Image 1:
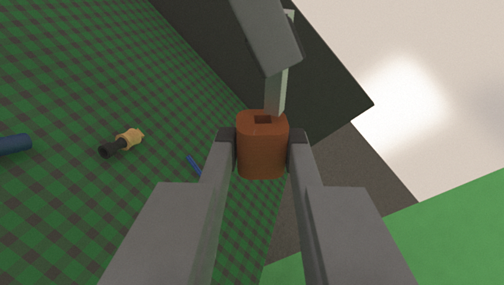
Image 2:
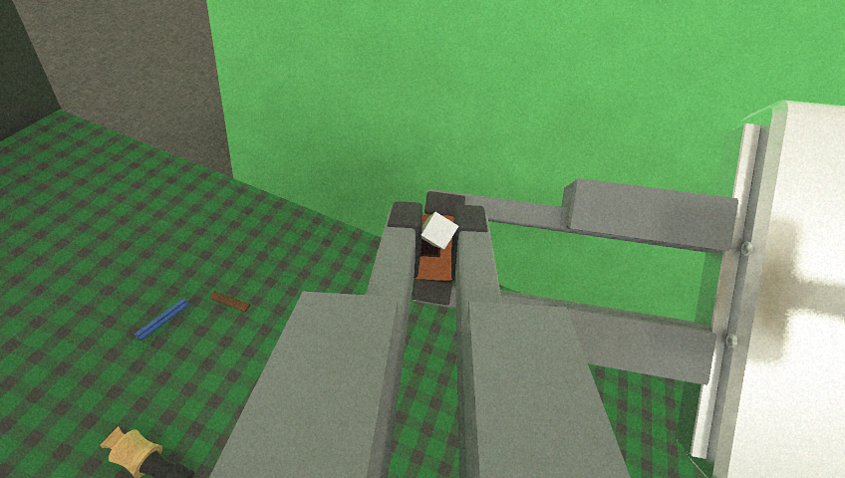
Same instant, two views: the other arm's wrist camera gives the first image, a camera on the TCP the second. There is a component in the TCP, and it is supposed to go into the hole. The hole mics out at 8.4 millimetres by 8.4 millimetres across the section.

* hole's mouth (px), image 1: (262, 119)
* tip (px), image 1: (273, 111)
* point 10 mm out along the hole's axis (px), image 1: (263, 101)
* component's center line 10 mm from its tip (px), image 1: (275, 93)
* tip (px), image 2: (430, 232)
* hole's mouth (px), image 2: (430, 245)
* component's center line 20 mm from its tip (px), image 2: (434, 231)
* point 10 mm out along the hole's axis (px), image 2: (430, 246)
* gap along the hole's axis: 4 mm
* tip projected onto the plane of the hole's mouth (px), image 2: (430, 232)
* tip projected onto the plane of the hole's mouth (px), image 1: (273, 118)
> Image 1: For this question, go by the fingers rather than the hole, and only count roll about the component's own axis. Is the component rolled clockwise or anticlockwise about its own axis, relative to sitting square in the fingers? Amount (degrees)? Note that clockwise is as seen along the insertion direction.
28.5 degrees clockwise
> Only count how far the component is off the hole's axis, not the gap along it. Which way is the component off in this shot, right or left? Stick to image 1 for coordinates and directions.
It's off to the right.
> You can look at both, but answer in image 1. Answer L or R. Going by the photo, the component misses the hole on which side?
R
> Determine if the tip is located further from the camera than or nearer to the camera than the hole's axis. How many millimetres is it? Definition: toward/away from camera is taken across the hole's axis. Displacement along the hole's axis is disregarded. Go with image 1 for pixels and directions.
1 mm further
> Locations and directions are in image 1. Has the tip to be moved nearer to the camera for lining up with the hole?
yes
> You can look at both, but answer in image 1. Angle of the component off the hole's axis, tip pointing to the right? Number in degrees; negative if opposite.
-0.6
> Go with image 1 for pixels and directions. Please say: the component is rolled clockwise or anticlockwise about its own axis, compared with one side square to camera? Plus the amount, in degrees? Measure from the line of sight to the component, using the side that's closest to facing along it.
Hard to tell from this view: somewhere between 37.0 degrees clockwise and 7.0 degrees clockwise. I'd look again from closer, or from another side.
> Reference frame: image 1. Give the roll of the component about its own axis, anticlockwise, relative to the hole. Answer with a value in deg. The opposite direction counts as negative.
-28.5
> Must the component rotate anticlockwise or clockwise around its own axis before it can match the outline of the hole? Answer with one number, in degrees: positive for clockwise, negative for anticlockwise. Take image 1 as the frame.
-28.5
